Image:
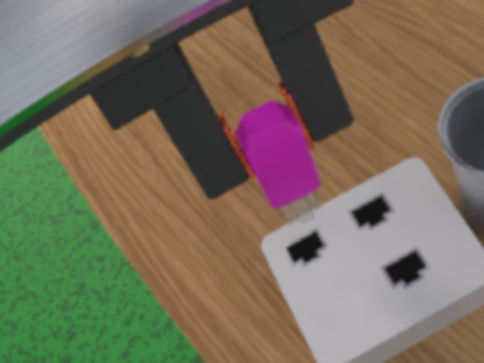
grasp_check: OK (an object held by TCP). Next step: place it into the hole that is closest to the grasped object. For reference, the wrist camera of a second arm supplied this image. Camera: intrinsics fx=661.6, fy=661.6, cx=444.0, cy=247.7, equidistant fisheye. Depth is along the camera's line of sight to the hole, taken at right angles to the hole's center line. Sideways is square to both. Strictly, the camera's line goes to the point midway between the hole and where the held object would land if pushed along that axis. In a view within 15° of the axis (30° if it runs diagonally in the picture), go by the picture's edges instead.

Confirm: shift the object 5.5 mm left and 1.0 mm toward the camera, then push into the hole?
Not yet. Tilt the object's top 3° left, pivoting on its lower end. Then make that move, and guide it straight in.
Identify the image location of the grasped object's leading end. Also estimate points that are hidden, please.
(301,209)
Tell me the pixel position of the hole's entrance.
(305,247)
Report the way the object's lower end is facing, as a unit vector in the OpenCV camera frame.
[0.04, 0.46, 0.89]
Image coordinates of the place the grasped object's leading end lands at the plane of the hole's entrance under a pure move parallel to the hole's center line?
(317,236)
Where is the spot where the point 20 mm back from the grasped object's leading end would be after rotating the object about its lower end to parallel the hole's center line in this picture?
(283,176)
